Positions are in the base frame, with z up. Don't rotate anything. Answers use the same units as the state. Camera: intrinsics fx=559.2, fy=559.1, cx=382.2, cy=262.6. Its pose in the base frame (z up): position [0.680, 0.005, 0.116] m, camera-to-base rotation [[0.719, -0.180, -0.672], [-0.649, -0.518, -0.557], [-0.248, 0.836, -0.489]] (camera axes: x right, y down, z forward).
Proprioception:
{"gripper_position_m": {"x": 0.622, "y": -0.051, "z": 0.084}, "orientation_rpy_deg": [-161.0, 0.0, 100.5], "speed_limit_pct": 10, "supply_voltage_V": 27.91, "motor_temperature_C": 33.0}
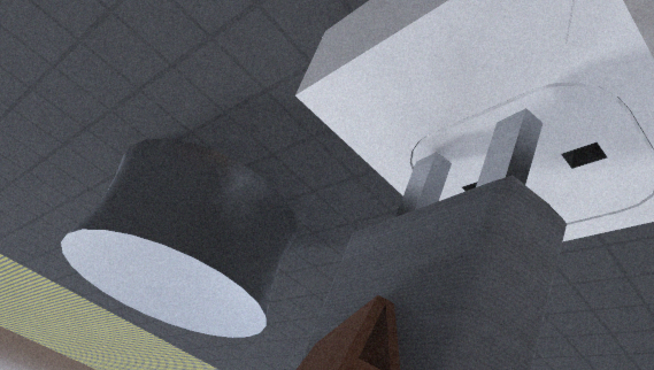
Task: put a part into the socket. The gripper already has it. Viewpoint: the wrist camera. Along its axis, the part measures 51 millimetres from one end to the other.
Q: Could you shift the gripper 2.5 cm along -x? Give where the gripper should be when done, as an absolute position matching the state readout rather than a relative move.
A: {"x": 0.597, "y": -0.051, "z": 0.084}
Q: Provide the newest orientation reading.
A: [-161.0, 0.0, 100.5]
